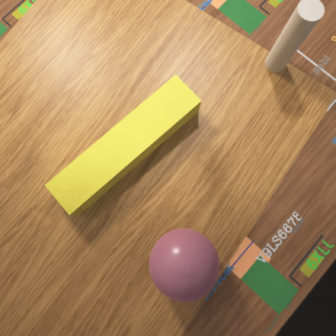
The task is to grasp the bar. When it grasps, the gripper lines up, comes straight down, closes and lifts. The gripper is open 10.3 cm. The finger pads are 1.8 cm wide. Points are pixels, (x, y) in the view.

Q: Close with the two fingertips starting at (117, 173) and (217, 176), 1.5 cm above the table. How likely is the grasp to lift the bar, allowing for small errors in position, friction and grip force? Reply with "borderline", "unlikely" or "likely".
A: unlikely
